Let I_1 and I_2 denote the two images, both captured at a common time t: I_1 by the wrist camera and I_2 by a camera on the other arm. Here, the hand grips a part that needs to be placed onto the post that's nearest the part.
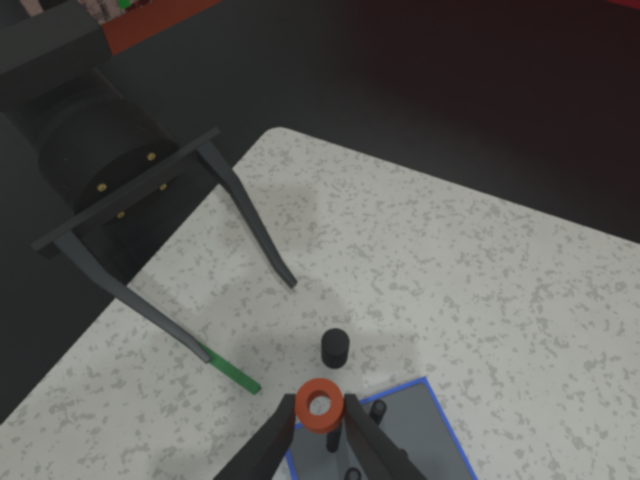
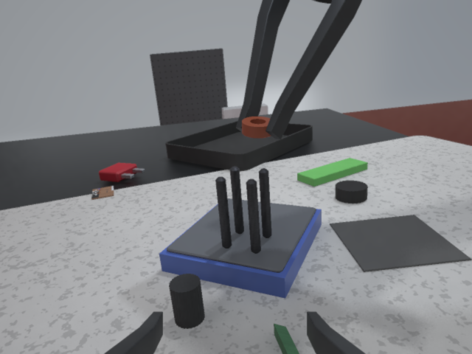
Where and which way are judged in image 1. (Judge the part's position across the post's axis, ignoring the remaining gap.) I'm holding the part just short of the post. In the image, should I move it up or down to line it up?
up
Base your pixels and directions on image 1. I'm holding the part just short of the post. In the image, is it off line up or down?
down
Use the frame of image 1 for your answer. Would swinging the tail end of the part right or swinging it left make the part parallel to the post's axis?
Right
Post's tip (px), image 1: (335, 423)
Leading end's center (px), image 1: (321, 408)
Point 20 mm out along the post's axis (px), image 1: (336, 411)
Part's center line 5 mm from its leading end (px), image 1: (319, 404)
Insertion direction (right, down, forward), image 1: [0.00, 0.60, 0.80]
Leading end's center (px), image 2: (257, 132)
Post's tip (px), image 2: (251, 179)
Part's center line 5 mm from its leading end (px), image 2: (257, 124)
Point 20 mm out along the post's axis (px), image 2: (249, 148)
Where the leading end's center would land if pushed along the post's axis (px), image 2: (260, 180)
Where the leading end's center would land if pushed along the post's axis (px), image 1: (321, 427)
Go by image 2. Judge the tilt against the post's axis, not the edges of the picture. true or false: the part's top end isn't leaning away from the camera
true
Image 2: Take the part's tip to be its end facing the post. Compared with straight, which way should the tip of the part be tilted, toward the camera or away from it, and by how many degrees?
Toward the camera, 9°
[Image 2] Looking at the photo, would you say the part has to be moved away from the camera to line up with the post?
Yes
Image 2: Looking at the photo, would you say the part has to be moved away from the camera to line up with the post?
Yes
